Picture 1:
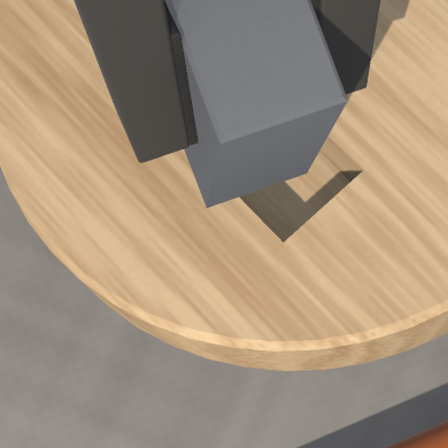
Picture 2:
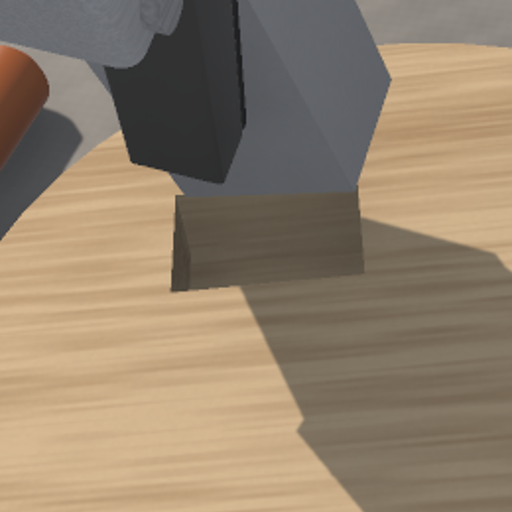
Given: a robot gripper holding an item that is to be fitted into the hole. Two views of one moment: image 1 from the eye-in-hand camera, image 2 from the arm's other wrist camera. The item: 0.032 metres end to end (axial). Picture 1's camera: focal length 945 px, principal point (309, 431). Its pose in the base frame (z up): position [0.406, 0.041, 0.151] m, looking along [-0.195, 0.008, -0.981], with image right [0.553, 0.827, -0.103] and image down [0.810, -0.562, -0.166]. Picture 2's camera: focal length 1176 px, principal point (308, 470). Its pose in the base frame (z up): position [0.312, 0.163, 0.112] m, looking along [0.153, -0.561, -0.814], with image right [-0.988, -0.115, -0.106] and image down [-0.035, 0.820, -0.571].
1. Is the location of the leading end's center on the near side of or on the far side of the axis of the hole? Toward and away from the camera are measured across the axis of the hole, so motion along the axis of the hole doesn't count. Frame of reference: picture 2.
Far side
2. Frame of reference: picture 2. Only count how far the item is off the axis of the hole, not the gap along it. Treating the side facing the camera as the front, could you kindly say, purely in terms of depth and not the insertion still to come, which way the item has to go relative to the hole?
Toward the front
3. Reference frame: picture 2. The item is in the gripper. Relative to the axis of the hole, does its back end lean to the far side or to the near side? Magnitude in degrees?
Near side, 3 degrees
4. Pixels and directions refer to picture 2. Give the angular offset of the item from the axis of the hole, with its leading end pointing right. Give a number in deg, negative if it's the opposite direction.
17
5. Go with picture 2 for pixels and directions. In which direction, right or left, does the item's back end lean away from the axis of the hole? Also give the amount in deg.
Left, 17 degrees
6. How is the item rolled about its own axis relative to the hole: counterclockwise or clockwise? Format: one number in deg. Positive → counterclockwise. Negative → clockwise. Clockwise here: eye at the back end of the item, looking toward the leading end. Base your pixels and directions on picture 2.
-21
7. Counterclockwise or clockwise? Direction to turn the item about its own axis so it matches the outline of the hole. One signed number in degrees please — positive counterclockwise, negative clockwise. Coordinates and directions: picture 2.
21
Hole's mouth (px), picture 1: (274, 157)
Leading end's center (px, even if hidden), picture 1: (229, 120)
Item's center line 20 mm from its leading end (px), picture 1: (241, 68)
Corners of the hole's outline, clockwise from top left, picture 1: (187, 144), (266, 74), (363, 170), (283, 242)
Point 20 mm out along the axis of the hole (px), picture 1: (253, 90)
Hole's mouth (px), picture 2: (266, 233)
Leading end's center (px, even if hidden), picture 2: (288, 142)
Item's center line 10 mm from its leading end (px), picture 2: (251, 79)
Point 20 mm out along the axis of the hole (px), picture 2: (241, 94)
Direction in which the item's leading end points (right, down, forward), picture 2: [0.39, 0.45, 0.80]
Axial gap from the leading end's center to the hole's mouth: 10.5 mm
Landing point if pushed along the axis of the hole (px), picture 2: (299, 211)
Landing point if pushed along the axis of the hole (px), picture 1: (242, 153)
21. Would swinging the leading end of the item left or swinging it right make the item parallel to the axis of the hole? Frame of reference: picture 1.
Right
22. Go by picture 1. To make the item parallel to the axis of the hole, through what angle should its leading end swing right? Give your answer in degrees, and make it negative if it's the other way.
11
